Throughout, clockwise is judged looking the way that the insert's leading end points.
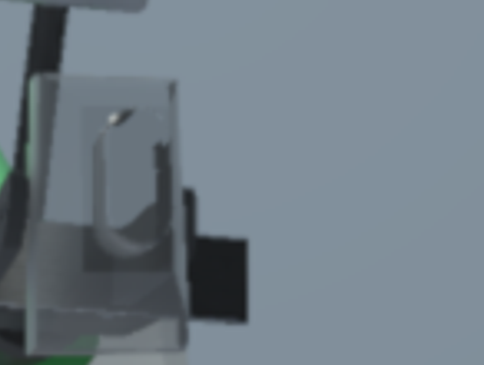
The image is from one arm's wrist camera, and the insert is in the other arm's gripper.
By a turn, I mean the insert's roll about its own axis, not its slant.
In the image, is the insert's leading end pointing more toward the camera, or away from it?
Toward
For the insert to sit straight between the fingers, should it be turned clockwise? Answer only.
No
